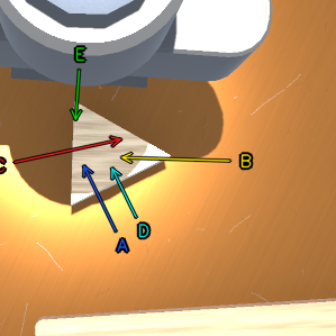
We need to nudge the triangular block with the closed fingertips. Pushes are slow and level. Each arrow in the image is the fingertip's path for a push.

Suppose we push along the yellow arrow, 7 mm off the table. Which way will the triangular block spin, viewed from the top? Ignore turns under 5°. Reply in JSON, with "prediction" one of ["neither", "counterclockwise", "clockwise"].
{"prediction": "neither"}
